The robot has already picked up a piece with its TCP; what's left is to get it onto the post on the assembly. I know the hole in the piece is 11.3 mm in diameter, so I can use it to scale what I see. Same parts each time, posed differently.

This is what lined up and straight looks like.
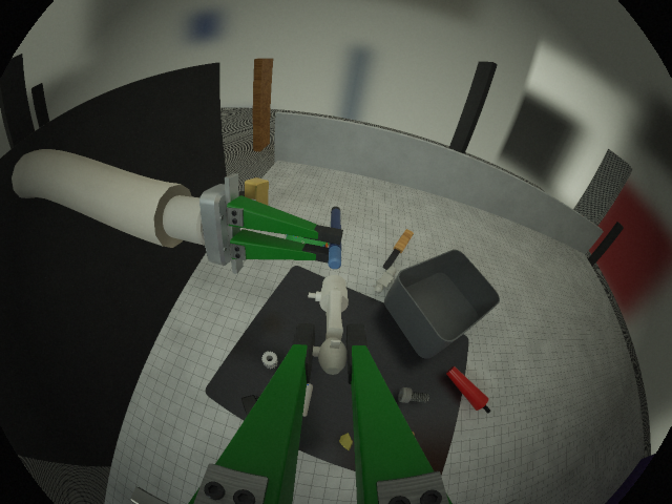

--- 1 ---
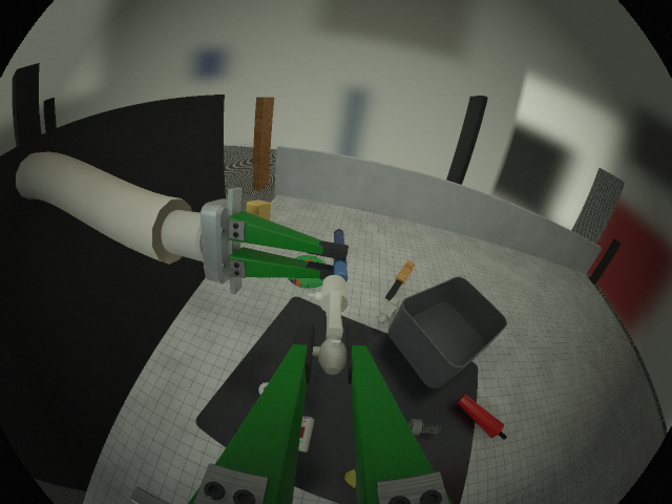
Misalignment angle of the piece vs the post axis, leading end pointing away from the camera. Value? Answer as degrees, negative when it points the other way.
-10

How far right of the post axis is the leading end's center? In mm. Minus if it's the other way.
-5

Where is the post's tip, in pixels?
[341, 279]

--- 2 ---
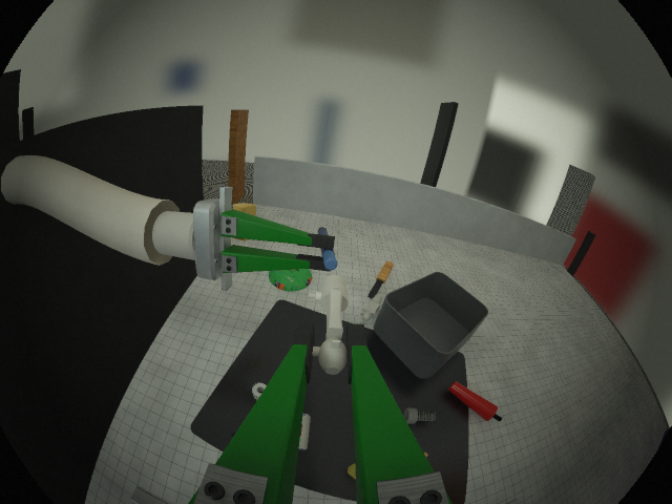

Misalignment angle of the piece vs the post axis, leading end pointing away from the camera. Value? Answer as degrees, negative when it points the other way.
-11

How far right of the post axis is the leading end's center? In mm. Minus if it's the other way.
-1

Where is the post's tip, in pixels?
[331, 264]
